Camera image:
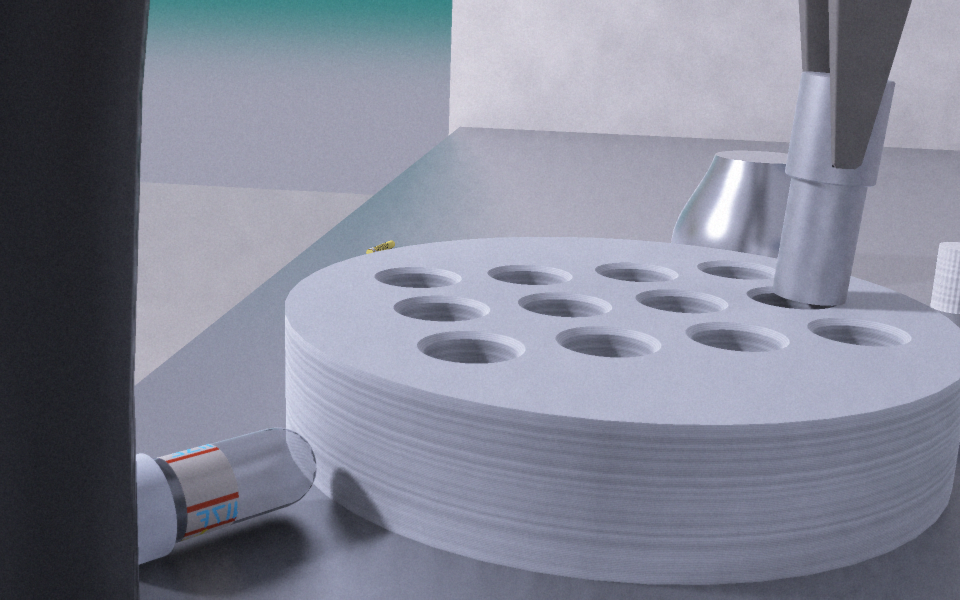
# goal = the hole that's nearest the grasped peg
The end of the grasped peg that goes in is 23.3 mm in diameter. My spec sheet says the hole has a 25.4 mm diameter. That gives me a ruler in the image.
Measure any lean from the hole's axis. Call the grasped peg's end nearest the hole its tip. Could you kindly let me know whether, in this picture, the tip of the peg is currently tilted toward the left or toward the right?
The tip is tilted toward the left.
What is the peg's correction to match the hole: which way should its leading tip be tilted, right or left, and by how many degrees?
Right, 3 degrees
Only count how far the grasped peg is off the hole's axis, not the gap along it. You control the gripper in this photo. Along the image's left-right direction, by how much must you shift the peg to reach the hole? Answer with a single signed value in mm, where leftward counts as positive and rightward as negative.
+5.0 mm
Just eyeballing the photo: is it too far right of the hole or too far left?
It's too far right.
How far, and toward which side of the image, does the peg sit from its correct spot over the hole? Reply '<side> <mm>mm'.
right 5.0mm
